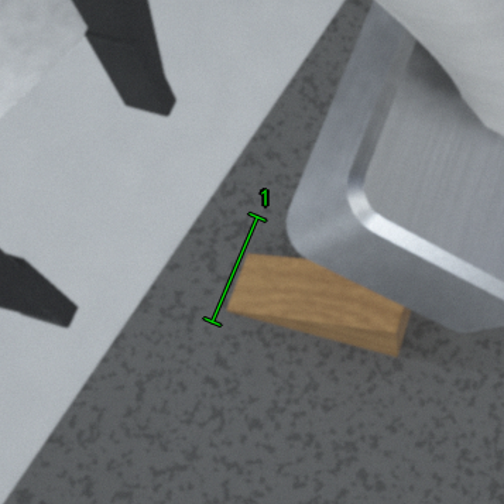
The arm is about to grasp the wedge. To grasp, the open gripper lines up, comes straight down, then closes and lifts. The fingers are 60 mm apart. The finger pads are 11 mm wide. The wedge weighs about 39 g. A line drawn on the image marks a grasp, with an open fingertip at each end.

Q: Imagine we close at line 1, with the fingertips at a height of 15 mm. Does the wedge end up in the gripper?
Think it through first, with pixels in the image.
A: Open fingertips: (212, 321) and (257, 217)
Way in: clear.
Between the pads: nothing. They close 9 mm short of it.
Answer: No.
